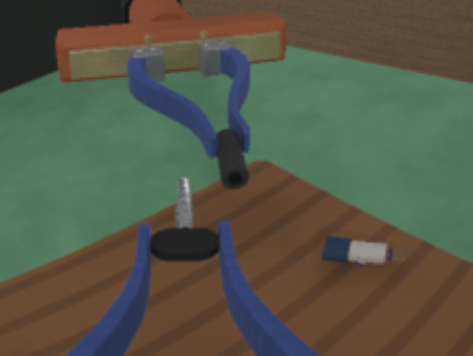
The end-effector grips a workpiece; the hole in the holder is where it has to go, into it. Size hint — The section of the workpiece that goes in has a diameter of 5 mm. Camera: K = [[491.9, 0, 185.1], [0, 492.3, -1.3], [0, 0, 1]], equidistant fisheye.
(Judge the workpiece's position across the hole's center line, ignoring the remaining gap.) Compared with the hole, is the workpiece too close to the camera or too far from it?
Too close
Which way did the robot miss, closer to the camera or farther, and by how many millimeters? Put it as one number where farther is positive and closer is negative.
-2.1 mm
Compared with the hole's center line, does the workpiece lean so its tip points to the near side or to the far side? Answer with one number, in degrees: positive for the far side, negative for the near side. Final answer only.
7
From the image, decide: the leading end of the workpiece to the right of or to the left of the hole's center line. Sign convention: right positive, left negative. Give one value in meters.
-0.0178
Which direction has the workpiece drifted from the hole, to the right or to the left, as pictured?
It has drifted to the left.
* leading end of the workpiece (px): [183, 182]
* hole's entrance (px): [235, 178]
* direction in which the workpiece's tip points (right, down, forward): [-0.01, -0.09, 1.00]
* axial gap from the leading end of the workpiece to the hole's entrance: 0.0020 m
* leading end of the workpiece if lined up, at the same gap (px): [235, 181]
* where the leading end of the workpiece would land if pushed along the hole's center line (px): [183, 179]
